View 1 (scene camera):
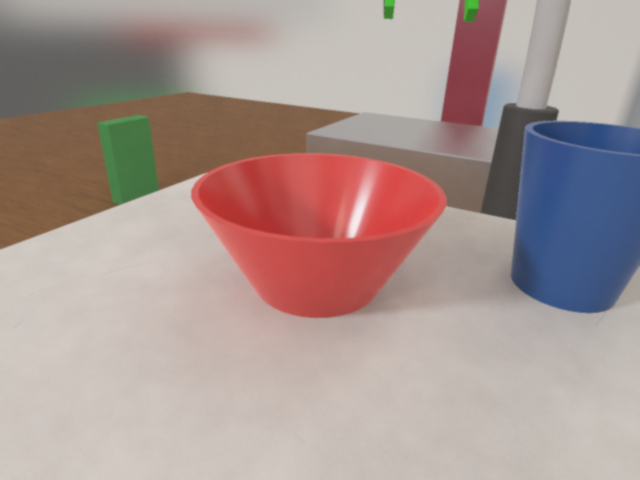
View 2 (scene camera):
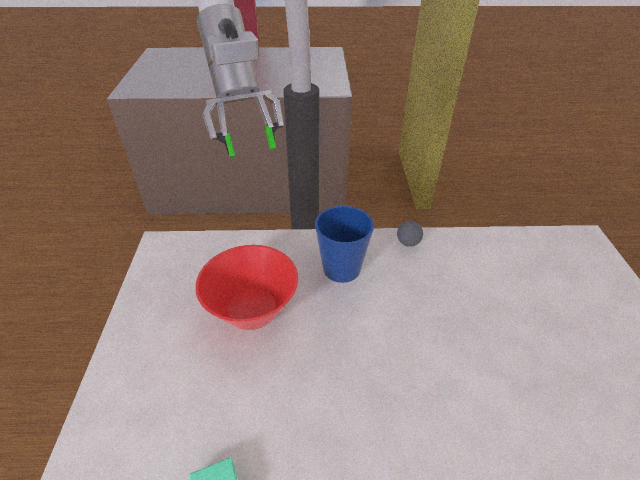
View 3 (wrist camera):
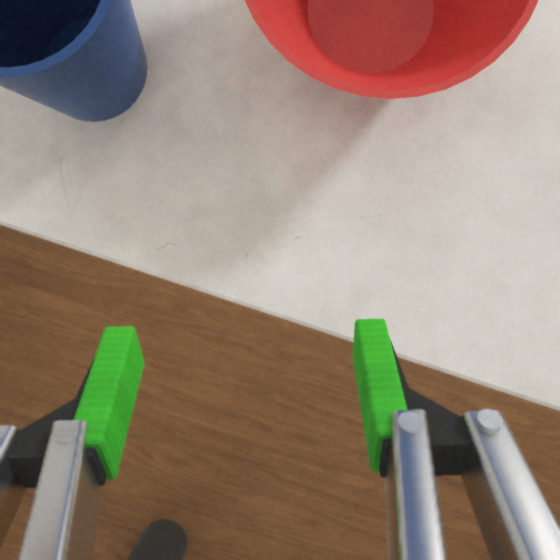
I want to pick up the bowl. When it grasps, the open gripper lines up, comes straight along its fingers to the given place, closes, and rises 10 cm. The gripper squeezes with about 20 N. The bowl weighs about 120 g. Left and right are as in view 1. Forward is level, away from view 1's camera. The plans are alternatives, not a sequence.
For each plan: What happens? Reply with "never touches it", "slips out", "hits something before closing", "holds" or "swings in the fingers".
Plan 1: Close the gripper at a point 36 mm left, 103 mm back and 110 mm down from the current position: hits something before closing
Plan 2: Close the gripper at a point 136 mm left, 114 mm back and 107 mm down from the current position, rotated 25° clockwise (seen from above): swings in the fingers
